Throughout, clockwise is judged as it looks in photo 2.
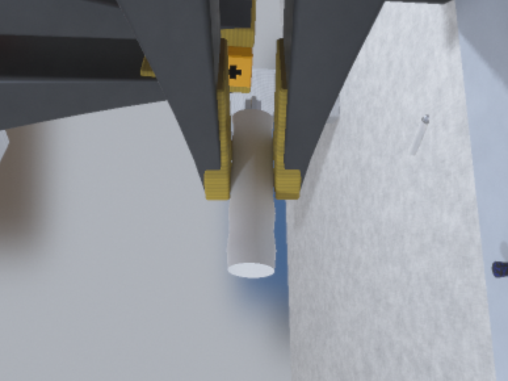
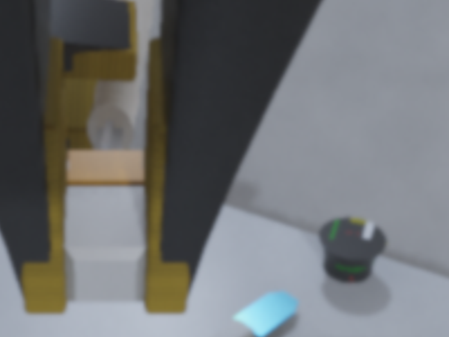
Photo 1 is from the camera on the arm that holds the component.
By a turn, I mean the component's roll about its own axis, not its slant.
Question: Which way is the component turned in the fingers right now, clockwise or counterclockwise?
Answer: counterclockwise
